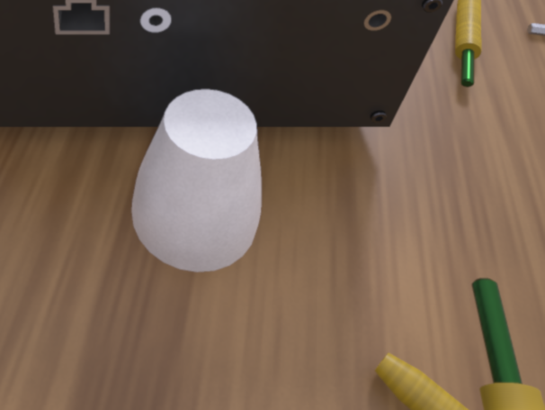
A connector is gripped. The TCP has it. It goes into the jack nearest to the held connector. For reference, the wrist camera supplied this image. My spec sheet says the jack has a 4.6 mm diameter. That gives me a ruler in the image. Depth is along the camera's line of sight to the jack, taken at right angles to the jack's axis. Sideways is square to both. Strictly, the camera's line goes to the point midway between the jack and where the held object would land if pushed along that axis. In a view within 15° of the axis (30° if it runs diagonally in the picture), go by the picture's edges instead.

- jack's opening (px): (377, 20)
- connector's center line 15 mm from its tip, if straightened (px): (525, 369)
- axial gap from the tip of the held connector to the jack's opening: 7.09 cm
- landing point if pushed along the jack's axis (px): (364, 26)

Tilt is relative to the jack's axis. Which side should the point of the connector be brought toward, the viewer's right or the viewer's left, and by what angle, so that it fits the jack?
The viewer's left, 11°
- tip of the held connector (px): (483, 281)

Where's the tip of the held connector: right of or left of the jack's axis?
left

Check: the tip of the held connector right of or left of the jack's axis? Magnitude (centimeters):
left, 0.35 cm
